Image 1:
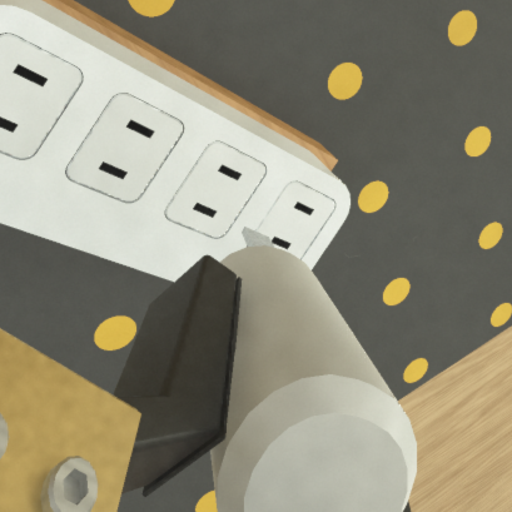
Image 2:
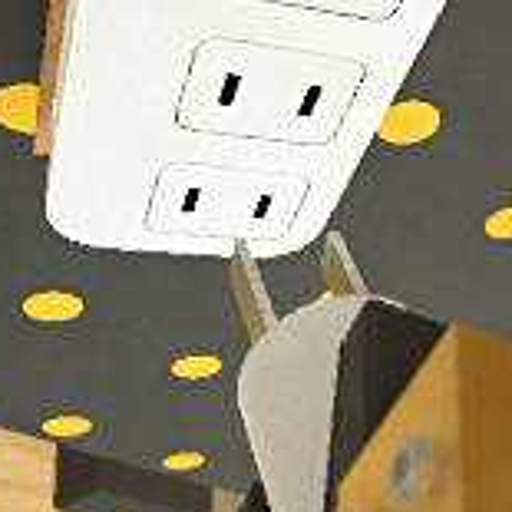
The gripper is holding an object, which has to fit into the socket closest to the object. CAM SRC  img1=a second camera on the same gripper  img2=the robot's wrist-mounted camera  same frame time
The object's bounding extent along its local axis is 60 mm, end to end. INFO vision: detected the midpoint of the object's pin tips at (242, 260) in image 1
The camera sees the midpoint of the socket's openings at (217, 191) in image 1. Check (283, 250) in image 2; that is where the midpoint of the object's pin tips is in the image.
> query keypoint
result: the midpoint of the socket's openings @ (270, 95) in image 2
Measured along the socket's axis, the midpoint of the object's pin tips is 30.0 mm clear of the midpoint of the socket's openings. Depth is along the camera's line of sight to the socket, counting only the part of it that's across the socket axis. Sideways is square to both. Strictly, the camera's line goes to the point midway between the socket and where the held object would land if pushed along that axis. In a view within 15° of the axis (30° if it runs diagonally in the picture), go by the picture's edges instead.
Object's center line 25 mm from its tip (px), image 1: (264, 319)
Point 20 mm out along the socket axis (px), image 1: (239, 232)
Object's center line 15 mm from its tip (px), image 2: (316, 331)
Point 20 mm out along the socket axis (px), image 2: (282, 200)
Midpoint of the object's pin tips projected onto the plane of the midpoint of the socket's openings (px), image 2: (265, 85)
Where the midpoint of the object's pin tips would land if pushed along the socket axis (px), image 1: (208, 192)

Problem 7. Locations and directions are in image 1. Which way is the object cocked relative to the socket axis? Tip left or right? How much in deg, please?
2.5° right

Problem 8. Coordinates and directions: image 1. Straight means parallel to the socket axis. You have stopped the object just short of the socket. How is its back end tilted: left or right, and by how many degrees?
Left, 2.5°

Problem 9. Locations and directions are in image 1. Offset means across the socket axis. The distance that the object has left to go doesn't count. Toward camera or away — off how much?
1.1 mm toward the camera.

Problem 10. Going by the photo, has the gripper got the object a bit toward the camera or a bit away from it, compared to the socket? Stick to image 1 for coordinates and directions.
A bit toward the camera, 1.1 mm.

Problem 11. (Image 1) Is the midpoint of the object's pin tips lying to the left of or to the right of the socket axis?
Left

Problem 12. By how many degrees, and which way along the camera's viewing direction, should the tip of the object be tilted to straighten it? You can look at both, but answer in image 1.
16.7° toward the camera

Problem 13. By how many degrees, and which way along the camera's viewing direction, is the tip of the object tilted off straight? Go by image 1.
16.7° away from the camera

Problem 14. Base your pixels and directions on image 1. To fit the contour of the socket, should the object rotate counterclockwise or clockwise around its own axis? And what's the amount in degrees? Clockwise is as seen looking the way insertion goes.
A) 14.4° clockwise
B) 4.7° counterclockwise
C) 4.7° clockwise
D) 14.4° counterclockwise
C

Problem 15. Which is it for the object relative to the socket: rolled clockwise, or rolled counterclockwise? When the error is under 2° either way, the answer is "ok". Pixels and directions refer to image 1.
Counterclockwise

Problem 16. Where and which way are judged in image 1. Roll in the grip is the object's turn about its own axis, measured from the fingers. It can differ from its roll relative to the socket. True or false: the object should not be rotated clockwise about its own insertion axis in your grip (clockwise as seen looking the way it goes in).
False
